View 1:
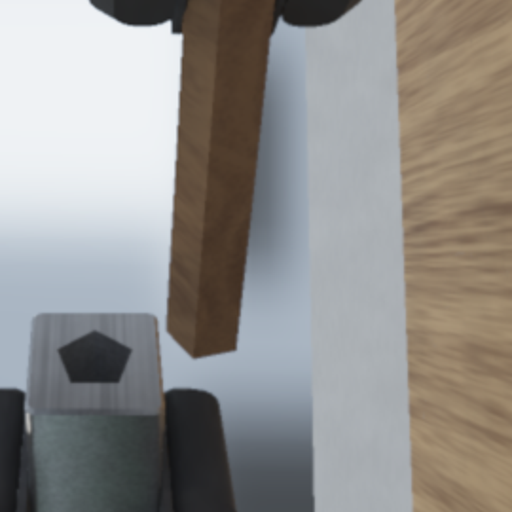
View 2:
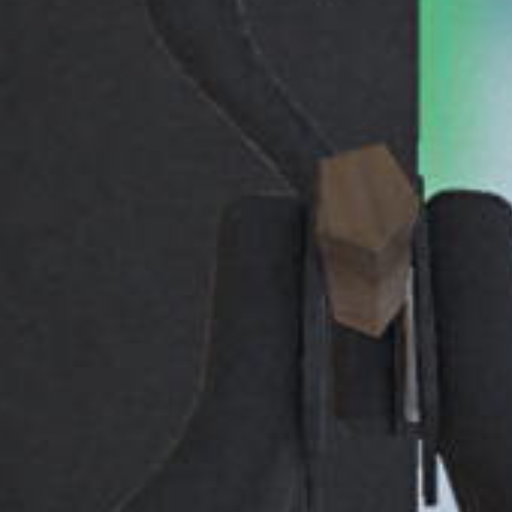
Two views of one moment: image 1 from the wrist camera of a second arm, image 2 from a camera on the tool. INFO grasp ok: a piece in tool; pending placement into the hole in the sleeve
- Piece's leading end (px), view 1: (203, 335)
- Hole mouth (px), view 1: (94, 358)
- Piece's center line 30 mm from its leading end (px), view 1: (224, 81)
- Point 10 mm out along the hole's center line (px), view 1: (94, 287)
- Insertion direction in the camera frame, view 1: [0.00, 0.87, 0.49]
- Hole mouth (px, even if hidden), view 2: (475, 333)
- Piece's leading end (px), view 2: (367, 298)
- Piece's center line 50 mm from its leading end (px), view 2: (363, 207)
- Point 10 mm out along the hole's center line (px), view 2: (481, 324)
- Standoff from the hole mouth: 6.3 mm
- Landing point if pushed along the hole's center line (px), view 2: (367, 304)
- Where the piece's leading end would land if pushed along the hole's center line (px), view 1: (200, 379)

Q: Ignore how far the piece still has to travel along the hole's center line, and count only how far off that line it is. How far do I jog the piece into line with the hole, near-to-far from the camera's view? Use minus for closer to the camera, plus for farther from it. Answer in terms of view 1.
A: +2.2 mm

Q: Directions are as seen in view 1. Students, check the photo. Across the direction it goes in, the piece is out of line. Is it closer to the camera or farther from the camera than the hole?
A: Closer

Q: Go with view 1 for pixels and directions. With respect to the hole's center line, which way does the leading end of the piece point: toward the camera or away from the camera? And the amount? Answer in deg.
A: Away, 1°

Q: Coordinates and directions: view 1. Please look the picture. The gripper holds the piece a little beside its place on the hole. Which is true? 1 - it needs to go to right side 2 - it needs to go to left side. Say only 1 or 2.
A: 2

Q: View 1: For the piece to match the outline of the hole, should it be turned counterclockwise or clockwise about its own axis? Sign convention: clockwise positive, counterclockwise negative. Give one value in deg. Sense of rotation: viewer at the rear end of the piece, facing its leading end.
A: 15

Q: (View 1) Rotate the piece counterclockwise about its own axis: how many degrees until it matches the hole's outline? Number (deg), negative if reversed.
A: -15

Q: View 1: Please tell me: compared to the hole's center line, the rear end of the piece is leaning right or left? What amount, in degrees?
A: 0°
